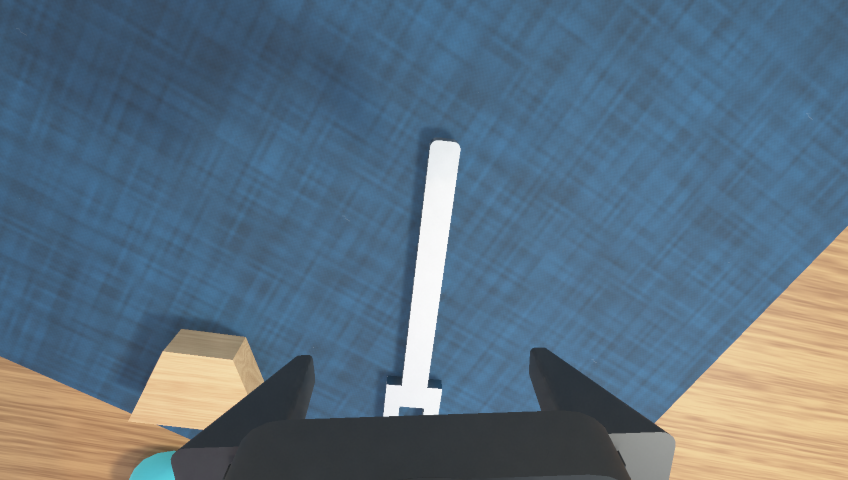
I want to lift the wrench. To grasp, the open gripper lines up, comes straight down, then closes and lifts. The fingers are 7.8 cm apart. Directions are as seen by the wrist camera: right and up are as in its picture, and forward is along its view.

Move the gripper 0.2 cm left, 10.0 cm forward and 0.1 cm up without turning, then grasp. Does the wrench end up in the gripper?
No.
